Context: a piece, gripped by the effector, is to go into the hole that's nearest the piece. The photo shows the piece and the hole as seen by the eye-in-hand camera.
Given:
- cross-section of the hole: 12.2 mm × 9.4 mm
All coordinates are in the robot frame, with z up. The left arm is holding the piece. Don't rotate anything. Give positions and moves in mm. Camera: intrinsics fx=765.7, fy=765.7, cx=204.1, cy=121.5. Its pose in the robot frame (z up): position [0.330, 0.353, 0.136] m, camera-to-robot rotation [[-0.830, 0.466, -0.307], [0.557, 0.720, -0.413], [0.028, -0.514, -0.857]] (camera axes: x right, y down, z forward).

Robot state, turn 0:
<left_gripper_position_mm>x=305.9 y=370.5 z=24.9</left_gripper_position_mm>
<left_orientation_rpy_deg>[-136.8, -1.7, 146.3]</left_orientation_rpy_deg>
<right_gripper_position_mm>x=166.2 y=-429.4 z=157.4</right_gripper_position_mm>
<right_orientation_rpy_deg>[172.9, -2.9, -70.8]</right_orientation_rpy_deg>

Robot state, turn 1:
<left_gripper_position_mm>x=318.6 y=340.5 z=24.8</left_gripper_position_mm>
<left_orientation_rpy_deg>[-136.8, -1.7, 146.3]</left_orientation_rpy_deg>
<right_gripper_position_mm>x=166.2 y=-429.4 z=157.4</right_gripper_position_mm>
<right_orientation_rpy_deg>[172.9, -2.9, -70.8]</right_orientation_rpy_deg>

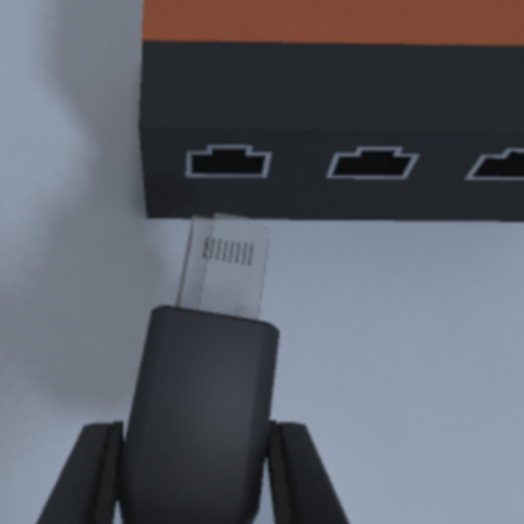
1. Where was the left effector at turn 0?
x=305.9 y=370.5 z=24.9
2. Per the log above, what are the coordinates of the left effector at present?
x=318.6 y=340.5 z=24.8
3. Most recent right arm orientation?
[172.9, -2.9, -70.8]
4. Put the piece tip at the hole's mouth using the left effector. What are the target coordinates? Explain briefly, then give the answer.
Now at x=318.6 y=340.5 z=24.8
Move by x=-7.6 y=-11.4 z=-5.1
x: 318.6 - 7.6 = 311.0
y: 340.5 - 11.4 = 329.1
z: 24.8 - 5.1 = 19.7
Answer: x=311.0 y=329.1 z=19.7
